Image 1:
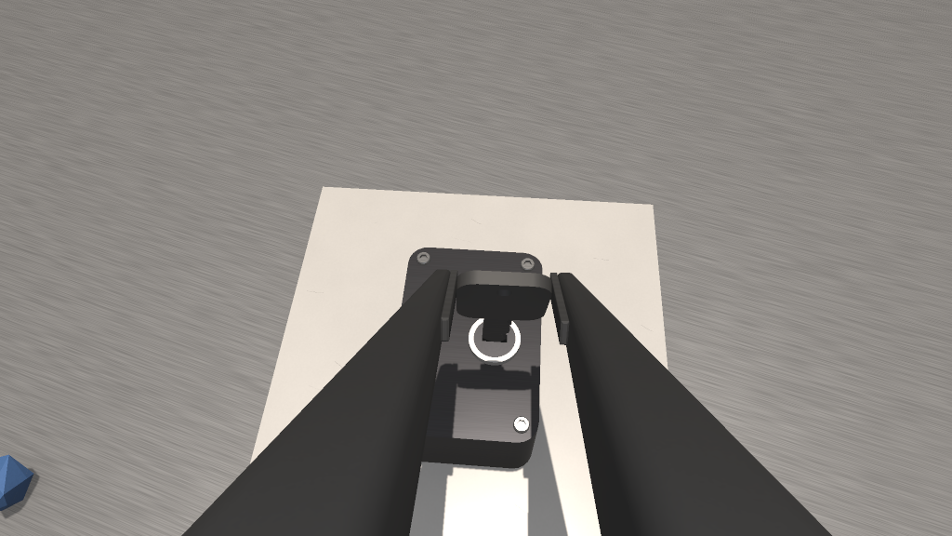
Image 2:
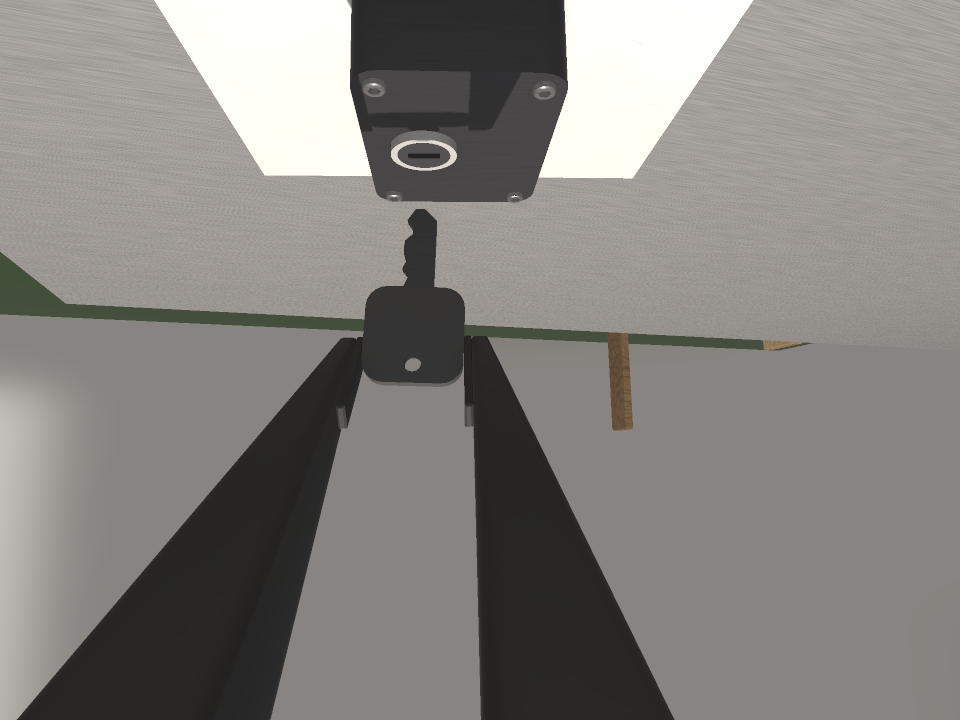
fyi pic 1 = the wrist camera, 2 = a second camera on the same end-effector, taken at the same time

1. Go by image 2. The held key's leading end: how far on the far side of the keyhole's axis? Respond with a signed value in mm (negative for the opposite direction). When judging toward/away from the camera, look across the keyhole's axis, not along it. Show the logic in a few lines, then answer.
Image 2: tip at (421, 211), keyhole at (423, 155)
Image 1: tip at (495, 337), keyhole at (494, 337)
Let g be the gap along the axis, d the offset away from image 2's camera, and s the offset to the right in image 2
s ≈ -0.7 mm
In image 2 it looks 13.1 mm out along the axis: 0.89 g + 0.45 d = 13.1
In image 1 it looks 0.1 mm out along the axis: 0.42 g + 0.9 d + 0.05 s = 0.1
Solving: g = 19.2 mm, d = -8.8 mm
Final answer: -8.8

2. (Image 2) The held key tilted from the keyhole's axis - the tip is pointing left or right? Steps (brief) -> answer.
Tip at (421, 211)
30 mm back along its center line: (414, 327)
If it were straight, that would be at (421, 331)
The difference has a component of 6.5 px left
At about 4.26 px/mm, that's 6.5 / 4.26 = 1.5 mm
Its back end leans asin(1.5 / 30) = 3° that way, so its tip points right
Final answer: right

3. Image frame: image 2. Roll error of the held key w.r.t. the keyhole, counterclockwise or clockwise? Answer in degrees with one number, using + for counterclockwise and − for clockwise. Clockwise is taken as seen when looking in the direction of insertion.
2

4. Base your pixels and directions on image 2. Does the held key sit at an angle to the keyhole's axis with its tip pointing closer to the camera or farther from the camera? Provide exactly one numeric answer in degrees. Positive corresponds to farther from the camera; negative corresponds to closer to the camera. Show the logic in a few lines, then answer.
If it were straight, the held key would be seen about 68° from end-on
It's seen about 62° from end-on
Its back end leans 68 - 62 = 6° closer to the camera, so its tip points farther from the camera
Final answer: 6
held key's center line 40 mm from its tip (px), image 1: (504, 284)
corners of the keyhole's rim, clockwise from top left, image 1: (482, 333), (507, 334), (506, 342), (481, 341)
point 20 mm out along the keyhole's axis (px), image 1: (495, 310)
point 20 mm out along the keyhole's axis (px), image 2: (424, 227)
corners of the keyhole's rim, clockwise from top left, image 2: (407, 153), (439, 153), (439, 158), (408, 158)
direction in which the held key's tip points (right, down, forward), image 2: [0.03, -0.96, 0.27]
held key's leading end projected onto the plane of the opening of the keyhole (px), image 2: (421, 139)
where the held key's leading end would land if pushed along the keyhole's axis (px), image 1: (494, 362)

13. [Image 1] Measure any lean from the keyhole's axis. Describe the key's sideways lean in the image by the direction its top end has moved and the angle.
Right, 3°
